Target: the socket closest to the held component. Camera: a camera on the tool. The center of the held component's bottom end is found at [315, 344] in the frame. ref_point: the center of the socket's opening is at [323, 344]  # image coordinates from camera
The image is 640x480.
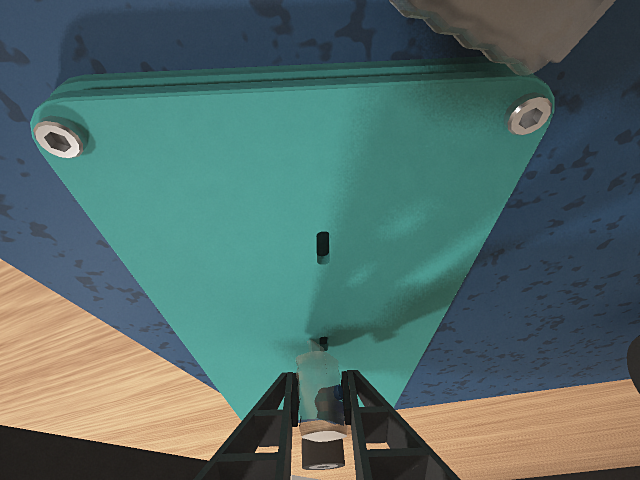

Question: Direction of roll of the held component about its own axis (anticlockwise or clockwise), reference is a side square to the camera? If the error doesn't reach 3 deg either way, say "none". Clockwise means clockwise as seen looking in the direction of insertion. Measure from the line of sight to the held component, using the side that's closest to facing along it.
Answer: Anticlockwise

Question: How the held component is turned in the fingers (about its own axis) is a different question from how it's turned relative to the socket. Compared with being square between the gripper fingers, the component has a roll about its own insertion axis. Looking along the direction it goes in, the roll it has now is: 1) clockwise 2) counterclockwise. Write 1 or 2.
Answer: 2

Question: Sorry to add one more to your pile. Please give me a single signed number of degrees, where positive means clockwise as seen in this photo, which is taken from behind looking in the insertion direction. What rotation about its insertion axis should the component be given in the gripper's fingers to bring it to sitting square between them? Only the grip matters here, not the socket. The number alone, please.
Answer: 26

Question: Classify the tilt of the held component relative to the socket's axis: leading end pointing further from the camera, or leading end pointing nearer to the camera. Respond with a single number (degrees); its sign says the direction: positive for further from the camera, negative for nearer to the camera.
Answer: -1

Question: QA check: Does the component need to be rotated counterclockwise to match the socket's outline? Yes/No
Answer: No

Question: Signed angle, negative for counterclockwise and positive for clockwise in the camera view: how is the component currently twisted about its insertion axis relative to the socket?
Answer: -26°

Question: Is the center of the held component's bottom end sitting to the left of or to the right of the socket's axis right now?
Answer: Left

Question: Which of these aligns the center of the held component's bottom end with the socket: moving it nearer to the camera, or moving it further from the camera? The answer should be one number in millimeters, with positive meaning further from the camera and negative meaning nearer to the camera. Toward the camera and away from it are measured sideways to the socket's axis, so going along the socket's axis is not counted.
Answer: +0.9

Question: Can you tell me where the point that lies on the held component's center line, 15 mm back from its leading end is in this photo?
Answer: [320, 392]

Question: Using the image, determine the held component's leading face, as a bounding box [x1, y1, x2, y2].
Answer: [307, 339, 323, 349]

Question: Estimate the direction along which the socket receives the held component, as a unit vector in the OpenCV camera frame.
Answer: [-0.06, -0.75, 0.66]

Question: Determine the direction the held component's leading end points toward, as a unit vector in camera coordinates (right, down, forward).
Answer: [-0.09, -0.76, 0.65]

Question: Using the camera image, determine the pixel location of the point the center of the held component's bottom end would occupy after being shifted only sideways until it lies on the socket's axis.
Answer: [323, 345]

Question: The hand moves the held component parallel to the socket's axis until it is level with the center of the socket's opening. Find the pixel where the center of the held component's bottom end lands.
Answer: [315, 343]

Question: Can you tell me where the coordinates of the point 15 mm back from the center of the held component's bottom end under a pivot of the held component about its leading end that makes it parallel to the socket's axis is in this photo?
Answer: [318, 391]
